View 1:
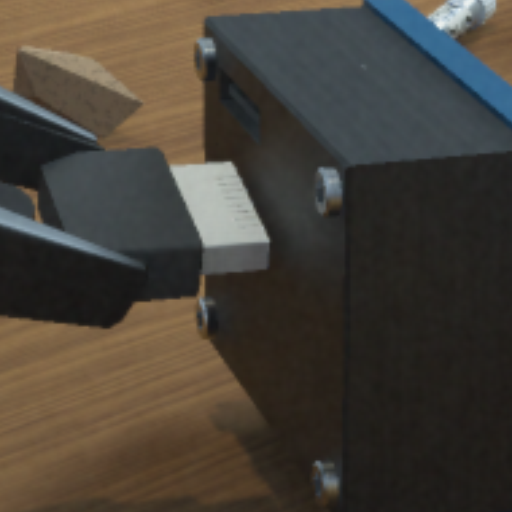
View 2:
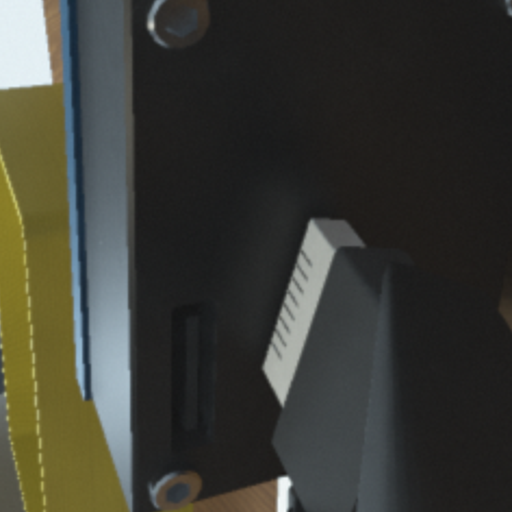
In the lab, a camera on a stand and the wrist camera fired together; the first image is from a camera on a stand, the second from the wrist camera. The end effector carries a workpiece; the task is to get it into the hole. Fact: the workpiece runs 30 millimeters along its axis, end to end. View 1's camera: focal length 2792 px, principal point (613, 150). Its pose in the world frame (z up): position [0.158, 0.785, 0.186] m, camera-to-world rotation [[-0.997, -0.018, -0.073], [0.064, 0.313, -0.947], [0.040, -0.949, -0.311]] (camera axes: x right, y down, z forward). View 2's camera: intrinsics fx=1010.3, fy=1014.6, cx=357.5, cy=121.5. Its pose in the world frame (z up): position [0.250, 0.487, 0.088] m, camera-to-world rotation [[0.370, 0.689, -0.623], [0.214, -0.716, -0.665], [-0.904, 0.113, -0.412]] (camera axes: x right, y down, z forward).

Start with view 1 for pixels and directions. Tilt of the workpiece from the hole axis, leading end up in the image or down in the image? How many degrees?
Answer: 1° down
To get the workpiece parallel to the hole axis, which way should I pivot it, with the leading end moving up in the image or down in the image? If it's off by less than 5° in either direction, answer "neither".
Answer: neither
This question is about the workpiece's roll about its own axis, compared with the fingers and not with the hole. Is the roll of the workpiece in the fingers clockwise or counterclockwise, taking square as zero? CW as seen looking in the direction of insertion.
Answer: Counterclockwise
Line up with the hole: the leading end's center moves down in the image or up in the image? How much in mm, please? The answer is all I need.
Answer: 17 mm up
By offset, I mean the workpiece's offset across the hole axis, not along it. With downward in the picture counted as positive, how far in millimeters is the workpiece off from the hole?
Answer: +17 mm
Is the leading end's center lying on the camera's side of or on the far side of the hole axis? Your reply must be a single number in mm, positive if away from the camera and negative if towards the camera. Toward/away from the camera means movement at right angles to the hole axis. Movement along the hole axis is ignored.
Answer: -5
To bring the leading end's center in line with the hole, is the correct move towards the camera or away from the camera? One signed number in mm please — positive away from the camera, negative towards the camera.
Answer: 5
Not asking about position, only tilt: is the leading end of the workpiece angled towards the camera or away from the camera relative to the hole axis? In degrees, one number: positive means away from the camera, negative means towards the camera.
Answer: 0
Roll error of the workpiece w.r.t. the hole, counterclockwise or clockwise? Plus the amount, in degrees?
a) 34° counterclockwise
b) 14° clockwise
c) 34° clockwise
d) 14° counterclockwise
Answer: b
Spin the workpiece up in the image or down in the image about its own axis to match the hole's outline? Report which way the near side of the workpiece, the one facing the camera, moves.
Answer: Up
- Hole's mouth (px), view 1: (239, 105)
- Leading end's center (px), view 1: (250, 214)
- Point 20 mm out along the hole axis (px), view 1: (110, 115)
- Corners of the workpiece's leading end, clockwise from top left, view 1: (232, 160), (271, 241), (268, 270), (230, 189)
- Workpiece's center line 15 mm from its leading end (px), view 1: (152, 222)
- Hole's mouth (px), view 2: (193, 378)
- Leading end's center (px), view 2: (303, 295)
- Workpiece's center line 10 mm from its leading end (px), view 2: (333, 342)
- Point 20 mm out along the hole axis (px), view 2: (244, 489)
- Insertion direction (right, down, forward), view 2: [-0.42, -0.42, 0.80]
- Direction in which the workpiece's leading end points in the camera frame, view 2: [-0.40, -0.42, 0.81]
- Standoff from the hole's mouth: 1 mm
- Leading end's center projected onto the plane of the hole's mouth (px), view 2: (300, 290)
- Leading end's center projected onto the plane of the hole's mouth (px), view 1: (257, 213)
